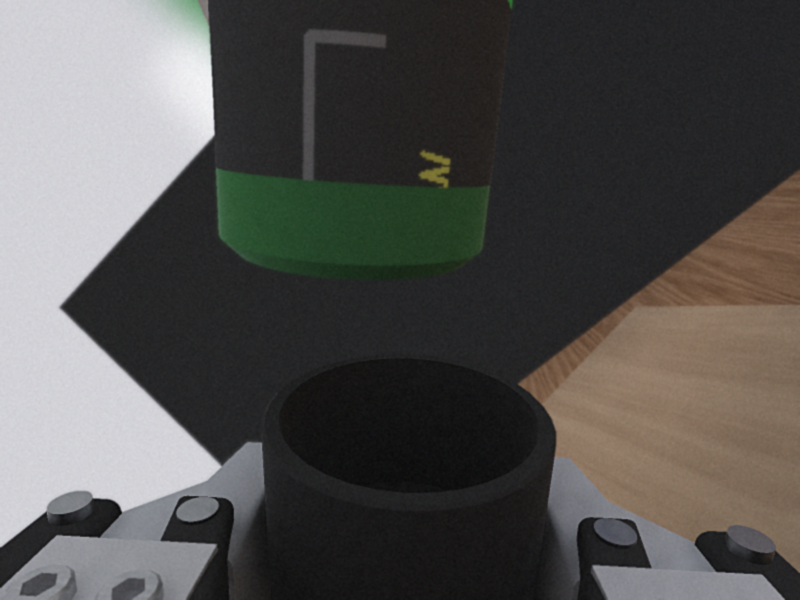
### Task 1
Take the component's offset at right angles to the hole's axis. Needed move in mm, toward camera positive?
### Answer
4 mm
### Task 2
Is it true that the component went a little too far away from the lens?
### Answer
Yes
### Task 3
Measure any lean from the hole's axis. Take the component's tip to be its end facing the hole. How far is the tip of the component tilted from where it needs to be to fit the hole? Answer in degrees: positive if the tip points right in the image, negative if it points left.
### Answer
-2°
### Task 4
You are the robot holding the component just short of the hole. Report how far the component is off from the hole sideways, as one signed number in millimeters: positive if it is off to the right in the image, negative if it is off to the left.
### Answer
-8 mm
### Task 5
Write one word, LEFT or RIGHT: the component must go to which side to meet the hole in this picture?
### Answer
RIGHT
